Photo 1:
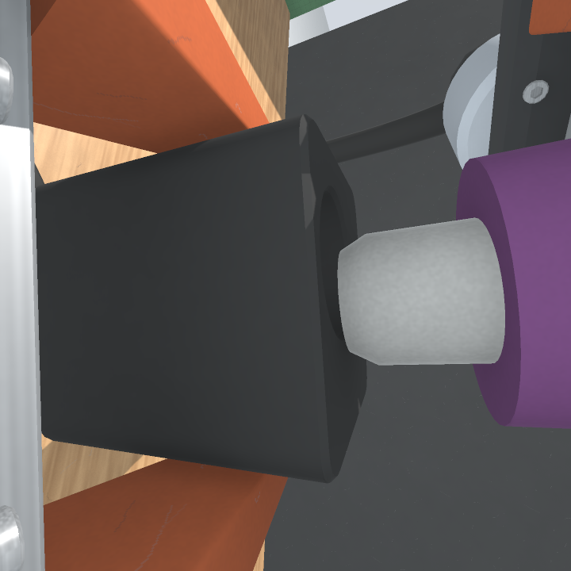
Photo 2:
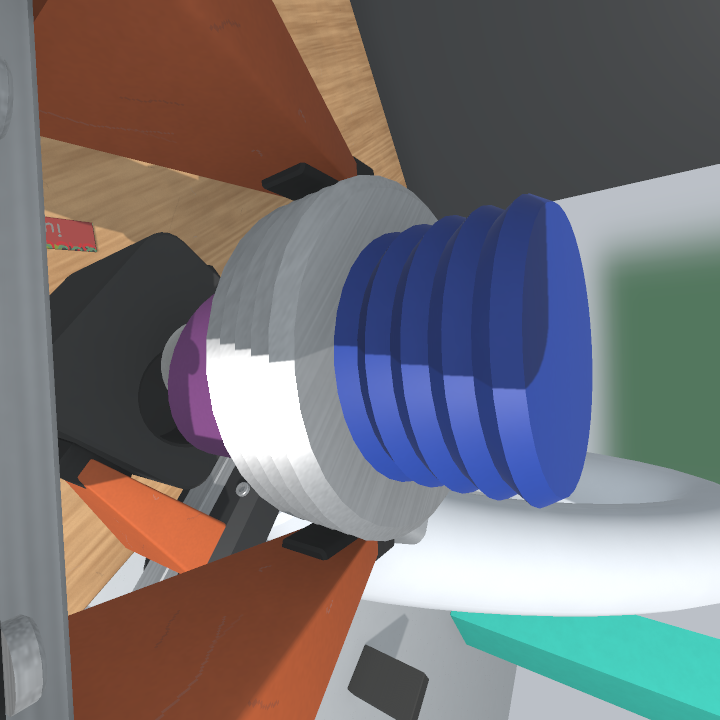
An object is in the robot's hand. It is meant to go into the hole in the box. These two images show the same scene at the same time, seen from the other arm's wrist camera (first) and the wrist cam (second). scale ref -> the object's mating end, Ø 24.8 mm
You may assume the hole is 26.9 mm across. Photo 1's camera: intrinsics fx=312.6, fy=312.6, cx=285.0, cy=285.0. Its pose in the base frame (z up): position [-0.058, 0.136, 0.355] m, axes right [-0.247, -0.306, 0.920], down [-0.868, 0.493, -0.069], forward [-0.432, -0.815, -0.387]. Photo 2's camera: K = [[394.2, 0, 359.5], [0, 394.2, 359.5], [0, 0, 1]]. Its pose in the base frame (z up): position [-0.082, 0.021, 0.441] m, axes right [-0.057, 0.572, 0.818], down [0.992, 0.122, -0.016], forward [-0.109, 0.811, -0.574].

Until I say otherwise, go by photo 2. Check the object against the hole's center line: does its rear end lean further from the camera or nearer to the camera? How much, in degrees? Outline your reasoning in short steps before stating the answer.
If it were straight, the object would be seen about 31° from end-on
It's seen about 29° from end-on
Its rear end leans 31 - 29 = 2° nearer to the camera, so its tip points further from the camera
Final answer: 2 deg nearer
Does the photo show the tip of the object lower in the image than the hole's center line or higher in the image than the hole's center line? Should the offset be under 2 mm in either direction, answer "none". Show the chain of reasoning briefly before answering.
Tip at [198, 366], hole at [192, 394]
Gap along the axis ≈ 0.6 mm
Pushed straight in, it lands at [197, 366]
Its miss has a component of 28.1 px toward the top of the picture
Scale that way ≈ 3.63 px/mm
Offset = 28.1 / 3.63 = 7.7 mm
Final answer: Higher
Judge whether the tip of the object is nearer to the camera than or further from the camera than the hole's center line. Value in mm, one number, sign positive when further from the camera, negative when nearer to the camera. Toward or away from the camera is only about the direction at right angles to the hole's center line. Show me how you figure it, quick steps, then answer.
Photo 2: tip at [198, 366], hole at [192, 394]
Photo 1: tip at [347, 300], hole at [338, 263]
Let g be the gap along the axis, d the offset away from photo 2's camera, and s the offset downward in photo 2
s ≈ -7.7 mm
In photo 2 it looks 1.1 mm out along the axis: 0.5 g + 0.86 d + 0.06 s = 1.1
In photo 1 it looks 1.0 mm out along the axis: 0.98 g - 0.16 d - 0.09 s = 1.0
Solving: g = 0.6 mm, d = 1.5 mm
Final answer: +1.5
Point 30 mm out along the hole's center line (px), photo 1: [531, 245]
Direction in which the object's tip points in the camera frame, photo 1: [-0.94, 0.10, 0.32]
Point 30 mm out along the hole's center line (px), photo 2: [264, 395]
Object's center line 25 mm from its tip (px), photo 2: [253, 363]
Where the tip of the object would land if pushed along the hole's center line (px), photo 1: [344, 300]
